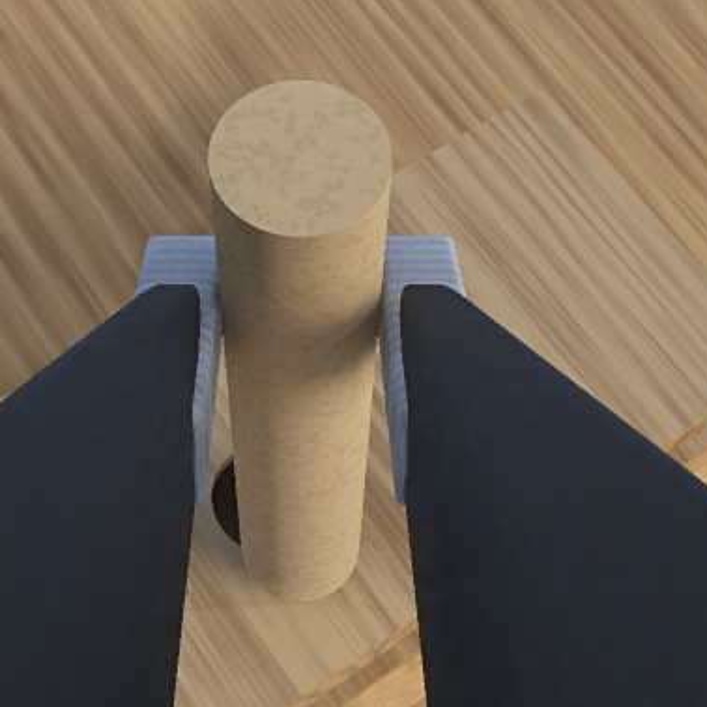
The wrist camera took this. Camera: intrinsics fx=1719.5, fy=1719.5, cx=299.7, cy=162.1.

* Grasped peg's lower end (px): (300, 543)
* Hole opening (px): (270, 496)
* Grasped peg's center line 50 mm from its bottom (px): (300, 336)
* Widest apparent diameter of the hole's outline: 119 px
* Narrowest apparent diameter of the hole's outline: 112 px
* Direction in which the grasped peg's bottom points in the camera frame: [0.00, 0.53, 0.85]

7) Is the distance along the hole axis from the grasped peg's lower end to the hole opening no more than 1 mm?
Yes
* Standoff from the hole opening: 0.7 mm
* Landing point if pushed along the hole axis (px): (299, 546)

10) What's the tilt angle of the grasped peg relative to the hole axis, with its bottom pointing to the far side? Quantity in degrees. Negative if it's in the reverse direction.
1

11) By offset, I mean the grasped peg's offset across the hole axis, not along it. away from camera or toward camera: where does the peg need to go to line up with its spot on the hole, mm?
away from camera, 4.6 mm

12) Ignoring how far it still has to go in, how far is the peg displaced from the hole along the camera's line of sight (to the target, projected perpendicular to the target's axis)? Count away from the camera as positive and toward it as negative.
-4.6 mm

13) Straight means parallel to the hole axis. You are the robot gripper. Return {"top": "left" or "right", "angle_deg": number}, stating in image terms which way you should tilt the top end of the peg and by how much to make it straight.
{"top": "right", "angle_deg": 5}
